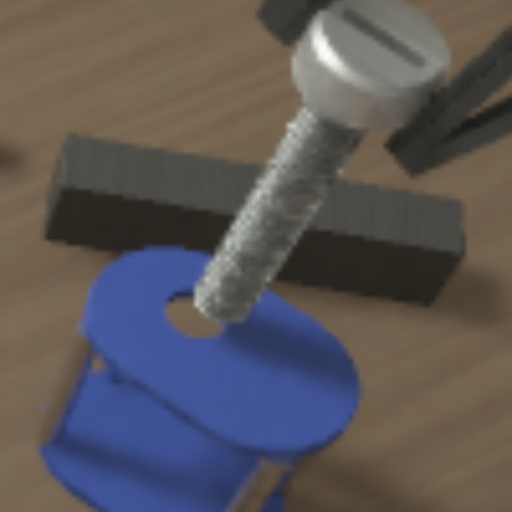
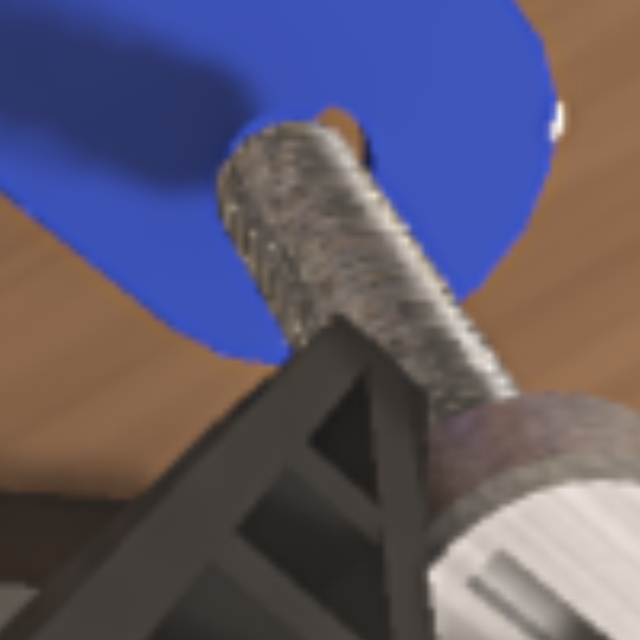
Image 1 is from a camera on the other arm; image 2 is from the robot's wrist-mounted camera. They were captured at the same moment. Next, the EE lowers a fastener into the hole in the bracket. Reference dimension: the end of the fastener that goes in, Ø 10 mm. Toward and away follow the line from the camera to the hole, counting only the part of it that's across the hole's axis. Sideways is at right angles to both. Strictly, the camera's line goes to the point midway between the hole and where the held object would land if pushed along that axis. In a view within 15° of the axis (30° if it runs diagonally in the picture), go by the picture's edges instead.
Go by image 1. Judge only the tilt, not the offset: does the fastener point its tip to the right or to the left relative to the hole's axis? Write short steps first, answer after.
Tip at (221, 301)
50 mm back along its center line: (372, 58)
If it were straight, that would be at (351, 45)
The difference has a component of 24.3 px to the right
At about 7.54 px/mm, that's 24.3 / 7.54 = 3.2 mm
Its rear end leans asin(3.2 / 50) = 4° that way, so its tip points to the left
Final answer: left
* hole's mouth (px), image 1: (196, 313)
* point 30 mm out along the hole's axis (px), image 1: (264, 176)
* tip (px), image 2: (287, 187)
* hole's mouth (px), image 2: (297, 175)
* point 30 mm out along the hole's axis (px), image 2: (453, 403)
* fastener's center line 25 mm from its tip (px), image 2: (397, 364)
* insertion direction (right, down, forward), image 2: [-0.36, -0.51, 0.78]
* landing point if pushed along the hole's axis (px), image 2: (265, 155)
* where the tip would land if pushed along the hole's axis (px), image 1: (211, 321)
